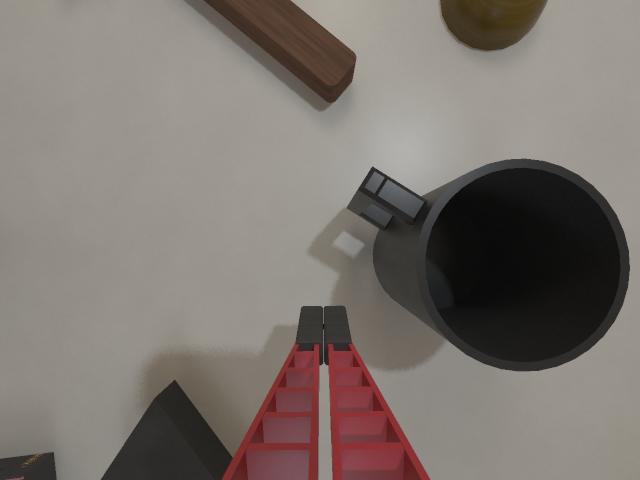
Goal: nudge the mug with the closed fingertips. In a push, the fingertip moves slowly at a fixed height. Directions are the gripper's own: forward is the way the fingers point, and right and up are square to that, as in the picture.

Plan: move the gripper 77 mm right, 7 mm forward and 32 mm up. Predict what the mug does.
It slides along with almost no turn.

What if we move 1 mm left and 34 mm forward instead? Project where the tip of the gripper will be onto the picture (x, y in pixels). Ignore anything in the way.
[322, 289]

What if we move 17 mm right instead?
[359, 315]

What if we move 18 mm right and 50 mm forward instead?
[350, 280]

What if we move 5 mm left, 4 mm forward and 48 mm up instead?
[311, 215]

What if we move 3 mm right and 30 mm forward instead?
[327, 292]

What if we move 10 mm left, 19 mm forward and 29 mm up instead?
[304, 248]
